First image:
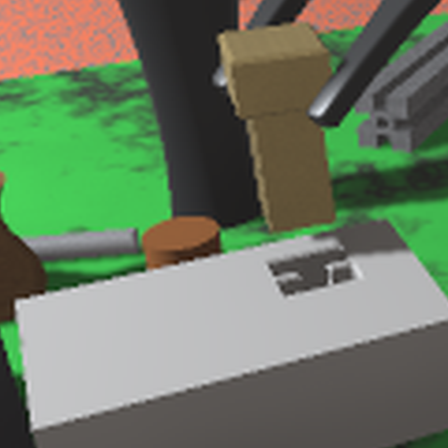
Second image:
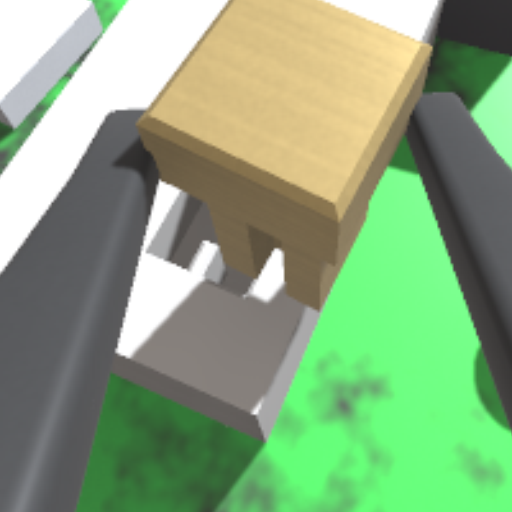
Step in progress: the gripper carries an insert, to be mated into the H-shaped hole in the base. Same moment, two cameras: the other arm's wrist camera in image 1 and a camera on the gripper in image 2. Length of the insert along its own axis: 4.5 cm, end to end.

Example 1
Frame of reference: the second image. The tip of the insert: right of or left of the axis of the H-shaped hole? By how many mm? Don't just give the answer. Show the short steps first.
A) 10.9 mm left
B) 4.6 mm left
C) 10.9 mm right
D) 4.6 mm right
Tip at x=297, y=241, H-shaped hole at x=220, y=222
Gap along the axis ≈ 8.0 mm
Pushed straight in, it lands at x=297, y=259
Its miss has a component of 70.6 px right
Scale that way ≈ 6.46 px/mm
Offset = 70.6 / 6.46 = 10.9 mm
Answer: C
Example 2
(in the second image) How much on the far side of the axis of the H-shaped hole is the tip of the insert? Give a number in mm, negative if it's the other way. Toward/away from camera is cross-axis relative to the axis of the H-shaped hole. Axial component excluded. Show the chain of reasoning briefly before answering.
The second image: tip at x=297, y=241, H-shaped hole at x=220, y=222
The first image: tip at x=298, y=214, H-shaped hole at x=314, y=268
Let g be the gap along the axis, d the offset away from the second image's camera, and s the offset to the right in the second image
s ≈ 10.9 mm
In the second image it looks -5.7 mm out along the axis: 0.38 g + 0.92 d - 0.1 s = -5.7
In the first image it looks 13.7 mm out along the axis: 0.87 g - 0.34 d + 0.34 s = 13.7
Solving: g = 8.2 mm, d = -8.4 mm
Answer: -8.4
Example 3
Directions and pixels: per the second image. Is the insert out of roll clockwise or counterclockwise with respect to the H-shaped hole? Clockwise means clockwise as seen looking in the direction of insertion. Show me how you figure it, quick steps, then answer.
Across its tip, its midline runs from x=251, y=218 to x=343, y=264
Matched to the H-shaped hole, that would run from x=249, y=221 to x=345, y=260
So it's rolled about 4° clockwise
Answer: clockwise
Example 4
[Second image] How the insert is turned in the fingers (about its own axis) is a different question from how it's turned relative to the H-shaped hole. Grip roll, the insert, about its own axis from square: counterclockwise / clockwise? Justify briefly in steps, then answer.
Across its tip, its midline runs from x=251, y=218 to x=343, y=264
Square in the fingers, that would run from x=244, y=244 to x=349, y=237
So it's rolled about 31° clockwise
Answer: clockwise
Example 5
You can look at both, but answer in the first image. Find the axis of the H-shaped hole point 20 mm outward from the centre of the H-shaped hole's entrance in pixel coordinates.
x=303, y=193
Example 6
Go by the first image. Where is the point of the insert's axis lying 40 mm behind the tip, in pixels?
x=275, y=59
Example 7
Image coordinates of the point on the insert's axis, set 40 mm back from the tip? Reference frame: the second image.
x=291, y=102
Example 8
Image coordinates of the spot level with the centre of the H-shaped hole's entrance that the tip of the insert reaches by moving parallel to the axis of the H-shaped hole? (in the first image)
x=302, y=243
